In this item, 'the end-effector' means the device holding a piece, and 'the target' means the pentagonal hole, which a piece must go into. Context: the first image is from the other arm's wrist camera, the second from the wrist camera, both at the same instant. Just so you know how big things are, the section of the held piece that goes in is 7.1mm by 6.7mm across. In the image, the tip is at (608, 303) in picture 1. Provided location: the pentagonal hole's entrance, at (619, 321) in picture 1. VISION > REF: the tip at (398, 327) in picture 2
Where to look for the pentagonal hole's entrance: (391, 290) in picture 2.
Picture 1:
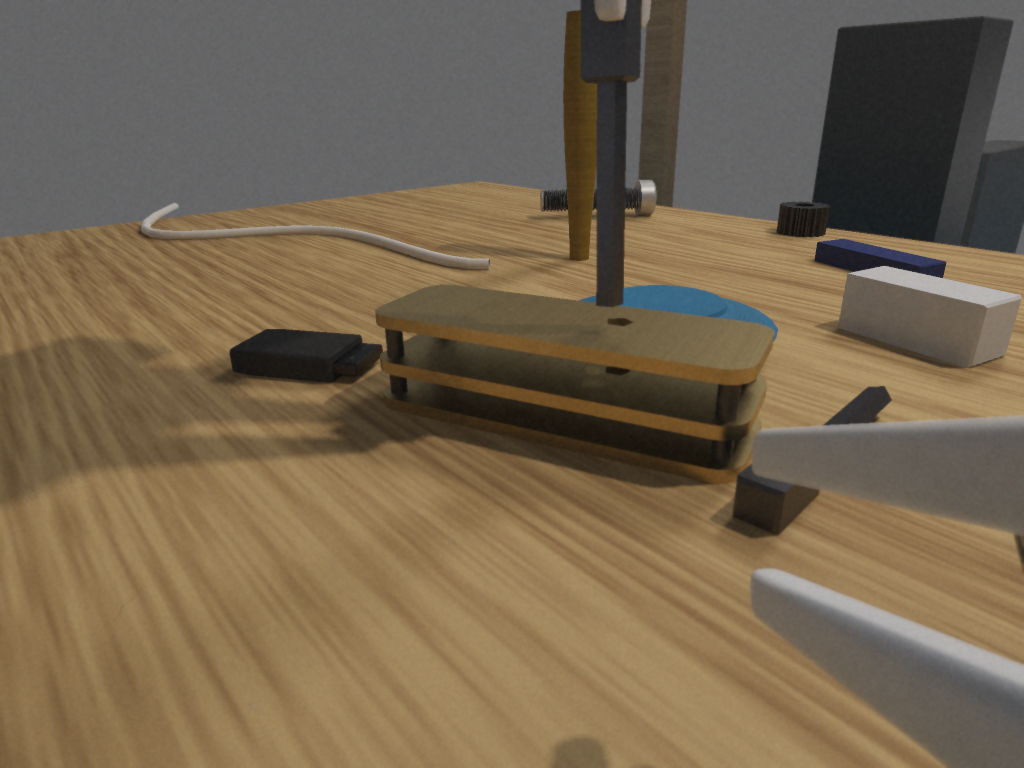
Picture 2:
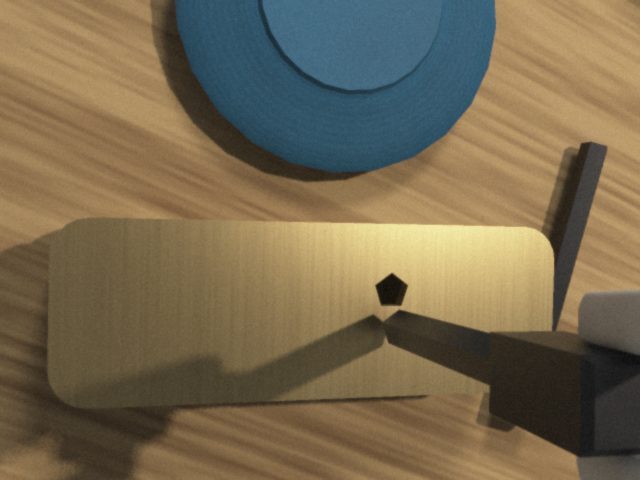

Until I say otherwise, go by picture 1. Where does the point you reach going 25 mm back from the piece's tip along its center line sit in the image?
(609, 202)

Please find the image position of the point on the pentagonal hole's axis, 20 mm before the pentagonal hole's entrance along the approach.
(622, 246)

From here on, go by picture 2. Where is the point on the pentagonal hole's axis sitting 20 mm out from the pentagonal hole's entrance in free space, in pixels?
(429, 301)

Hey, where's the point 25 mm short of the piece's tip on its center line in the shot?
(446, 344)

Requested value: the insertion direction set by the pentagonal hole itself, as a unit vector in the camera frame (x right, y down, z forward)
[-0.26, -0.03, 0.97]

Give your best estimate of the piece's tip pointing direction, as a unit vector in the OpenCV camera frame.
[-0.21, 0.01, 0.98]

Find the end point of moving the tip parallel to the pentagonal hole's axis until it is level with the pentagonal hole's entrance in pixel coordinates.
(387, 323)

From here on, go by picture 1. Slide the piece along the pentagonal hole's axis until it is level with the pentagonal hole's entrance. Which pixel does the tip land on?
(607, 328)

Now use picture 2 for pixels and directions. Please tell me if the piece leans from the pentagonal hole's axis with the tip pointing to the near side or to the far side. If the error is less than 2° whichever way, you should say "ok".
Far side

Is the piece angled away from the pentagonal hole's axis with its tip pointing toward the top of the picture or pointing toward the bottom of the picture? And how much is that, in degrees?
1° down

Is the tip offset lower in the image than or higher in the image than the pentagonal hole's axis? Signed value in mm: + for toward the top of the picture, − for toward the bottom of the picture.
-6.7

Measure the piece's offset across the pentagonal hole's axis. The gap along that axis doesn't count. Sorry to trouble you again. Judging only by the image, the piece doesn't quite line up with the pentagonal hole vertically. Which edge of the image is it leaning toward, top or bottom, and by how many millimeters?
Bottom, 6.7 mm
